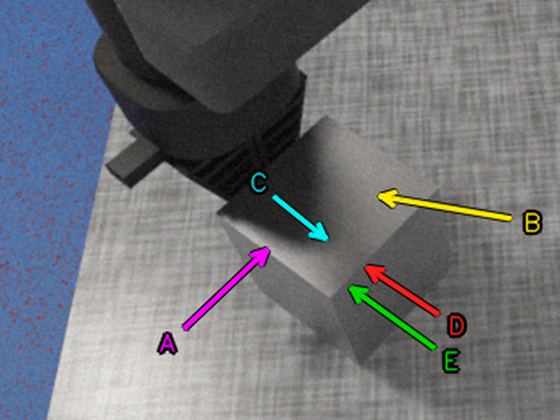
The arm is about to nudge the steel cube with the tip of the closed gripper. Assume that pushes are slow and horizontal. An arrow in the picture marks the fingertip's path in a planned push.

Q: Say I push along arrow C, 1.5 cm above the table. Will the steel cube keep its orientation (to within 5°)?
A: Yes.
